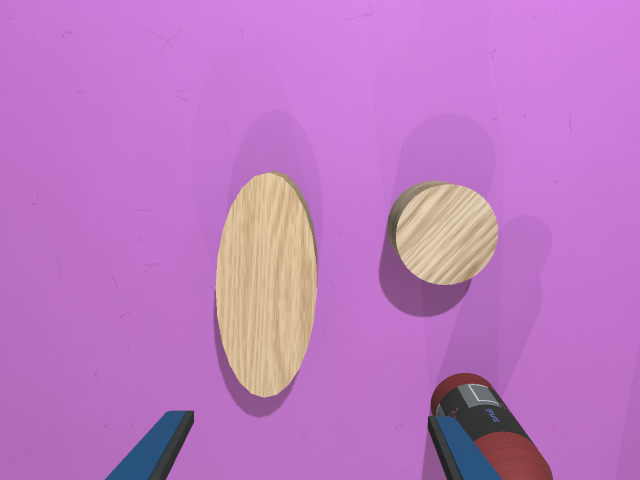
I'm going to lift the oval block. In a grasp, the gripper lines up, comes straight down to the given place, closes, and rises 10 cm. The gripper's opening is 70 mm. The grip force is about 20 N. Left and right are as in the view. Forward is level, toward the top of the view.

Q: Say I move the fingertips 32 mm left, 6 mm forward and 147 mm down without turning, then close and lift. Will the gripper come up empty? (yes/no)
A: no

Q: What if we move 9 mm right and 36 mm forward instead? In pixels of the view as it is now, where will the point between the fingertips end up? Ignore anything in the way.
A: [340, 302]

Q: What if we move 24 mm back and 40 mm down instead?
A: [313, 421]

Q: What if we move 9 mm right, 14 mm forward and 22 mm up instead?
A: [343, 414]

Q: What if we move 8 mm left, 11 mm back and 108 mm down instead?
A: [302, 327]

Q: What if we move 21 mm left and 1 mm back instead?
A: [241, 422]

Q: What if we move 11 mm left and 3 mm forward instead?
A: [274, 408]
